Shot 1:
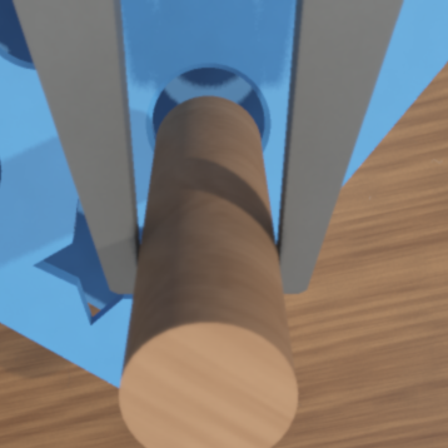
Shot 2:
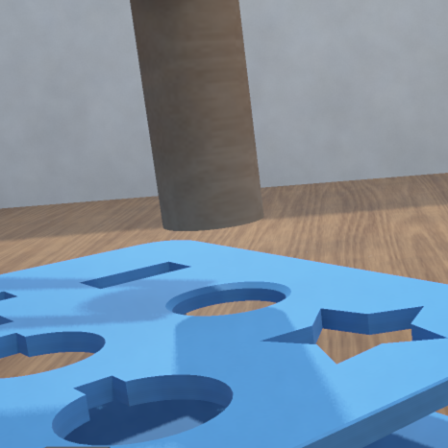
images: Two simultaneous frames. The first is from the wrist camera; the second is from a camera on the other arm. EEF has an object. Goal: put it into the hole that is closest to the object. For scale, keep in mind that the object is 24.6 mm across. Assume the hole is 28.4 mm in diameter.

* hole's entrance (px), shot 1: (208, 126)
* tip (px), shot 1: (208, 148)
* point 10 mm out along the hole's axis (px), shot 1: (208, 140)
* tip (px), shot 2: (214, 221)
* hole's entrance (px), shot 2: (229, 297)
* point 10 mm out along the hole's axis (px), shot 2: (224, 259)
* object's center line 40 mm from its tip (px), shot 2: (192, 53)
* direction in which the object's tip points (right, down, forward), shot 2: [0.08, 0.97, 0.24]
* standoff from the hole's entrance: 20 mm
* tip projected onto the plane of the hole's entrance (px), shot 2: (223, 297)
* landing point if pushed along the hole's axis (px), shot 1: (208, 120)
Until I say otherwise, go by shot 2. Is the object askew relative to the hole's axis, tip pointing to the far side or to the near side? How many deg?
0 deg
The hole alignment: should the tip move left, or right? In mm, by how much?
right, 1 mm
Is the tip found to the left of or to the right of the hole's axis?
left
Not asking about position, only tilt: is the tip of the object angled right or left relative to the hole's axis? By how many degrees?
0 deg
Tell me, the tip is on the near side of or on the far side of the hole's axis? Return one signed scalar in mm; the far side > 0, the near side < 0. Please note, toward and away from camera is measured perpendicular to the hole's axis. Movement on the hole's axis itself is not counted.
1
